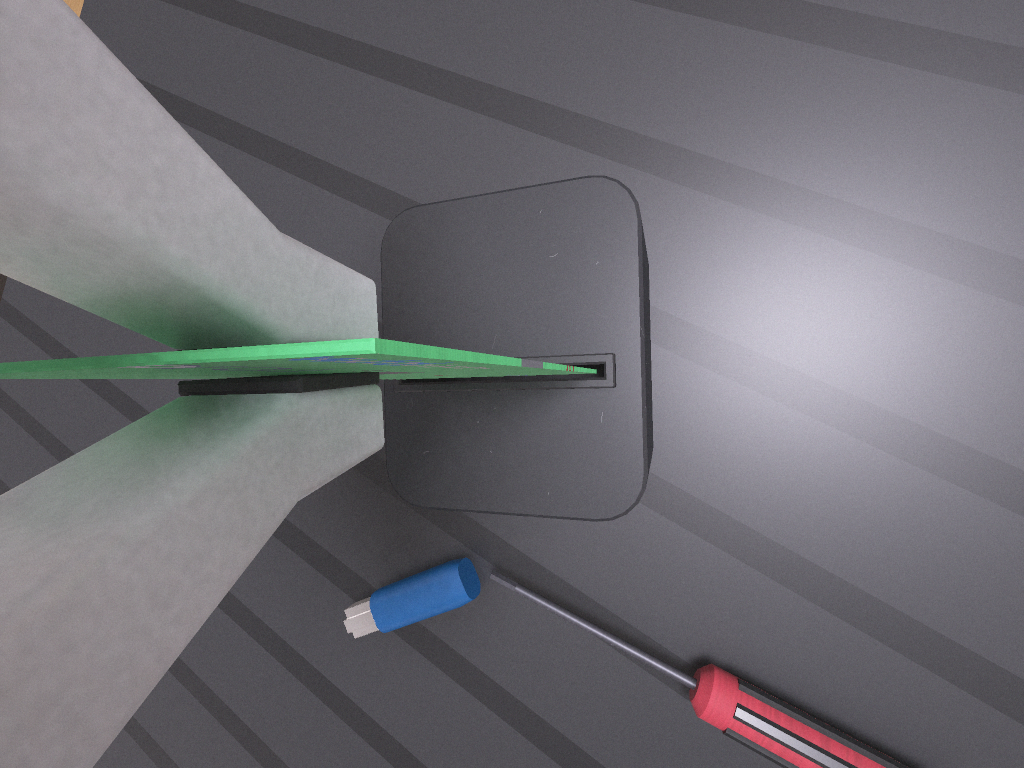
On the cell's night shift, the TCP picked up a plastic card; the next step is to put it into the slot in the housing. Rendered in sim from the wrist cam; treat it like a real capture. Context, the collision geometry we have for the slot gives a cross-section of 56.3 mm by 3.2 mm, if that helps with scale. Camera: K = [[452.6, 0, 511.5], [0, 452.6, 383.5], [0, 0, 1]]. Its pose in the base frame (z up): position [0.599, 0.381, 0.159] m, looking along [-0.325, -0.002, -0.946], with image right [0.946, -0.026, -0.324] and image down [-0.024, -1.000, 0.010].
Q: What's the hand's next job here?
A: It's lined up and straight, so slide it straight in.
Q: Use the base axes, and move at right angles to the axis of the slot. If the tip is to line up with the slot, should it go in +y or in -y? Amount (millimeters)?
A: +y, 0.2 mm
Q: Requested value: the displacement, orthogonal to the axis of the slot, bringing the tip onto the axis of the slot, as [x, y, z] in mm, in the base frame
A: [0.3, 0.2, 0.0]
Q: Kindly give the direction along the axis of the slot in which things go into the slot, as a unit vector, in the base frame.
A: [0.00, 0.00, -1.00]
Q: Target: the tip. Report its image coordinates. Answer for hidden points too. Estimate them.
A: [490, 374]
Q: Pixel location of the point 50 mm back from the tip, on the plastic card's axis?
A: [368, 371]
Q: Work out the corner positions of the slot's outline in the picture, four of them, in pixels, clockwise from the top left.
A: [400, 371], [603, 364], [603, 377], [400, 383]
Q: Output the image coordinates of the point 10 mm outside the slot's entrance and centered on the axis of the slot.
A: [478, 373]
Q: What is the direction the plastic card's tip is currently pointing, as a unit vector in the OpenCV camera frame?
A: [0.33, -0.01, 0.95]
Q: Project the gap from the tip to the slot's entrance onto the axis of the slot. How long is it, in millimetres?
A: 1.7 mm
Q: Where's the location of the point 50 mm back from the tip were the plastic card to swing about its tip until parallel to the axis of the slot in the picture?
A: [369, 371]
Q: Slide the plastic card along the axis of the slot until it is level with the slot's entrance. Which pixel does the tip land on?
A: [493, 374]
